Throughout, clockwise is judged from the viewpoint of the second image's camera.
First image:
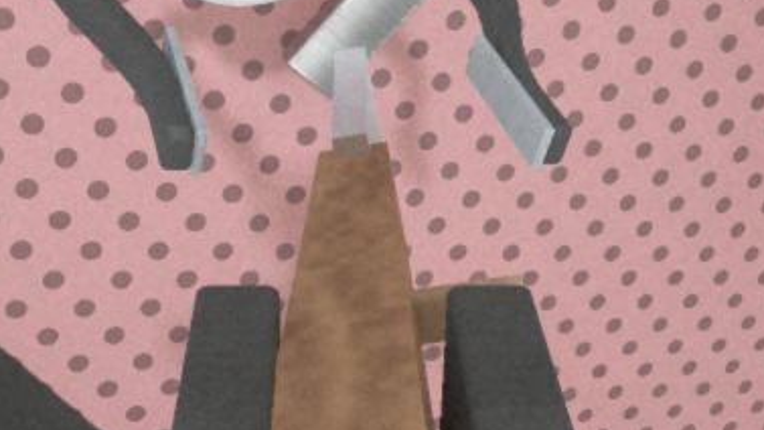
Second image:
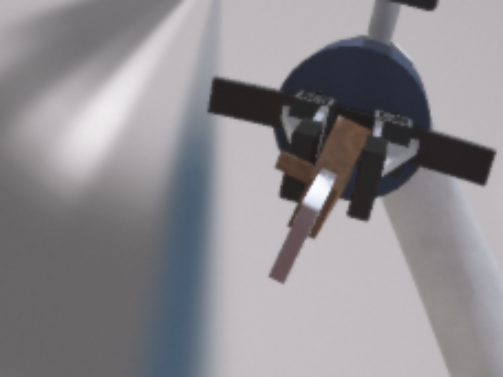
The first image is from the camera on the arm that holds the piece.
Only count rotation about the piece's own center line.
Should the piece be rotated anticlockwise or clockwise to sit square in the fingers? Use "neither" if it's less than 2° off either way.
Anticlockwise
